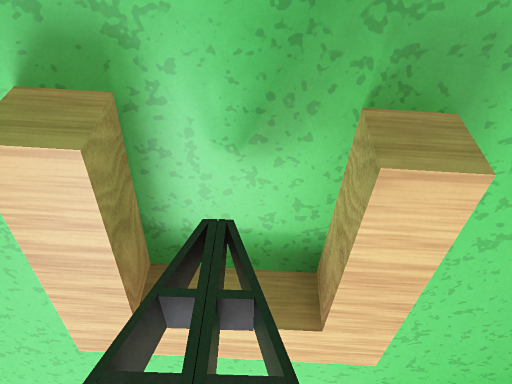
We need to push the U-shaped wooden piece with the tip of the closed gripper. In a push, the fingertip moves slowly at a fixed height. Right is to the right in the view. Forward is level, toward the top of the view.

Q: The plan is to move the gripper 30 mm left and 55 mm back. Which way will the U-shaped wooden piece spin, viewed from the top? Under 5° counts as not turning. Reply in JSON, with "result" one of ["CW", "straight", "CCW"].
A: {"result": "CCW"}
